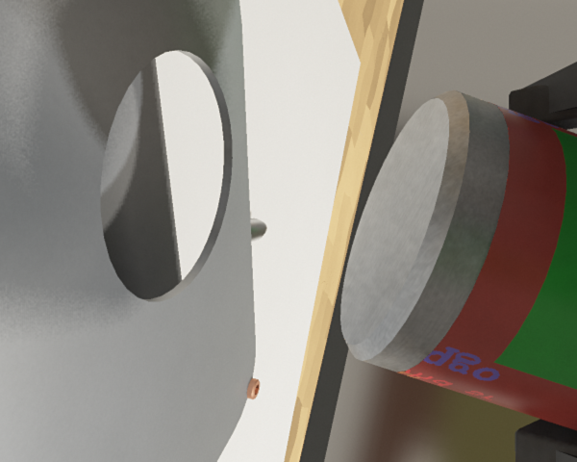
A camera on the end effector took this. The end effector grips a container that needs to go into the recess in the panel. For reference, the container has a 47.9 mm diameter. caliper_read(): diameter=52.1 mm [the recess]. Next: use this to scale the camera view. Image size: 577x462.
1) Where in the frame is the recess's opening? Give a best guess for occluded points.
[179, 180]
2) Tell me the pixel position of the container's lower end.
[386, 221]
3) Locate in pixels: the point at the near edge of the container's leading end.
[423, 240]
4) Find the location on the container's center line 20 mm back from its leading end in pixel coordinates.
[493, 258]
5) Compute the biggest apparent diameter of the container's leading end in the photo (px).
260
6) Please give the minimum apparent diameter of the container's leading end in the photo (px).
66
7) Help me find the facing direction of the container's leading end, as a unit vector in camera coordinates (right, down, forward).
[-0.95, -0.32, -0.06]
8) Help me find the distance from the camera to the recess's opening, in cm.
11.7 cm
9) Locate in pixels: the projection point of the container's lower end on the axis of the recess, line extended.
[393, 212]
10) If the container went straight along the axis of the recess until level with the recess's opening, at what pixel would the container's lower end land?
[162, 187]
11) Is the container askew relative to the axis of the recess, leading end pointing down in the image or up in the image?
up
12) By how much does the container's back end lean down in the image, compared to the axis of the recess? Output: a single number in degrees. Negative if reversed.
+10
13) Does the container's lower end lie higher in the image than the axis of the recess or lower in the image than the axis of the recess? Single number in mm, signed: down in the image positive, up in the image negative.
+1.9
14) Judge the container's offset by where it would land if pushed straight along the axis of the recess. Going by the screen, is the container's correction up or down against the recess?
The correction is up on the screen.
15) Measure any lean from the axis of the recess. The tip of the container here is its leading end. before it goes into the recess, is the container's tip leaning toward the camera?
yes
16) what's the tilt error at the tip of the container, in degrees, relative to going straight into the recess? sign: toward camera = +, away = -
+22°
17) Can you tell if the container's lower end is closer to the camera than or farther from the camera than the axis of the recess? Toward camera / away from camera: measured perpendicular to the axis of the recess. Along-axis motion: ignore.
closer
